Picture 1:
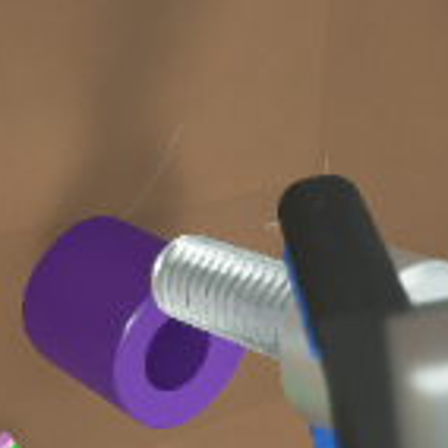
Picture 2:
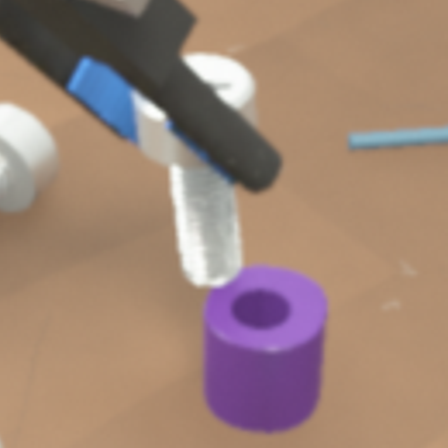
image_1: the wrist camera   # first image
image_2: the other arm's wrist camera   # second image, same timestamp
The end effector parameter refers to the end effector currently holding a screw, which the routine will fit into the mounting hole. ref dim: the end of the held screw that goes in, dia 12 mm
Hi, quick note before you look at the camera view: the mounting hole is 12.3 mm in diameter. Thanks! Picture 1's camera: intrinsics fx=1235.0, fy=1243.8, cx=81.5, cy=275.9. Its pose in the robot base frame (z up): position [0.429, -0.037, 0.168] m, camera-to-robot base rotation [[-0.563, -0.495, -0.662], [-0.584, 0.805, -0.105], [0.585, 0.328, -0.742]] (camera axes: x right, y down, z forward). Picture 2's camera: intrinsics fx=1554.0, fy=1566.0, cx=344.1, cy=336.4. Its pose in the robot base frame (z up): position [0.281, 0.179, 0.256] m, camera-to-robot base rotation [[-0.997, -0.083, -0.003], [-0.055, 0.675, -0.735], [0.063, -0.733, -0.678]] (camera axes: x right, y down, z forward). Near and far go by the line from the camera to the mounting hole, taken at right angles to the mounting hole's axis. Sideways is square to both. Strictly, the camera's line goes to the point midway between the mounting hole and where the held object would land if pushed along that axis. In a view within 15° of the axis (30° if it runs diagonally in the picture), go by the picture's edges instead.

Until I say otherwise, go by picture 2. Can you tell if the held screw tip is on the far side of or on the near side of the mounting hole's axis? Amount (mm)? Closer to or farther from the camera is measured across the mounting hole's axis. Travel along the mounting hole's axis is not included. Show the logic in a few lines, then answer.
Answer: Picture 2: tip at (212, 269), mounting hole at (261, 309)
Picture 1: tip at (183, 274), mounting hole at (177, 352)
Let g be the gap along the axis, d the offset away from picture 2's camera, and s the offset to the right in picture 2
s ≈ -10.0 mm
In picture 2 it looks 7.7 mm out along the axis: 0.75 g + 0.67 d + 0.01 s = 7.7
In picture 1 it looks -9.6 mm across the axis (down is positive): -1.0 d + 0.05 s = -9.6
Solving: g = 2.3 mm, d = 9.1 mm
Answer: 9.1 mm to the far side
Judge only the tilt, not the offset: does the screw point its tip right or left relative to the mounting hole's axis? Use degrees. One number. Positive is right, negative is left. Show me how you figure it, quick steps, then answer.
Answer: Tip at (212, 269)
20 mm back along its center line: (204, 187)
If it were straight, that would be at (213, 191)
The difference has a component of 9.5 px left
At about 5.09 px/mm, that's 9.5 / 5.09 = 1.9 mm
Its tail end leans asin(1.9 / 20) = 5° that way, so its tip points right
Answer: 5
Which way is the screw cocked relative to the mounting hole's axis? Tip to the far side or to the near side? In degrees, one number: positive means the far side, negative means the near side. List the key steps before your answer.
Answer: Tip at (212, 269)
20 mm back along its center line: (204, 187)
If it were straight, that would be at (213, 191)
The difference has a component of 4.2 px to the far side
At about 3.13 px/mm, that's 4.2 / 3.13 = 1.3 mm
Its tail end leans asin(1.3 / 20) = 4° that way, so its tip points to the near side
Answer: -4
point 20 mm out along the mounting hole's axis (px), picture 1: (274, 408)
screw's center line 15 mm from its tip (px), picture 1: (255, 301)
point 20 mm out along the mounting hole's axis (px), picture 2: (263, 231)
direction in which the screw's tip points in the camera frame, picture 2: [0.03, 0.78, 0.63]
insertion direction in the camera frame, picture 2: [-0.06, 0.73, 0.68]
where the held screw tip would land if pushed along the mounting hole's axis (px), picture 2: (212, 278)
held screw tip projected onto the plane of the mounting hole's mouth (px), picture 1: (172, 269)
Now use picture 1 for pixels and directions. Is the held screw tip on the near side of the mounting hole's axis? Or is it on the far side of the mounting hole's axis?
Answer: near side
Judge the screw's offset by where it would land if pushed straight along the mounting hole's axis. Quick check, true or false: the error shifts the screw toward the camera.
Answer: True
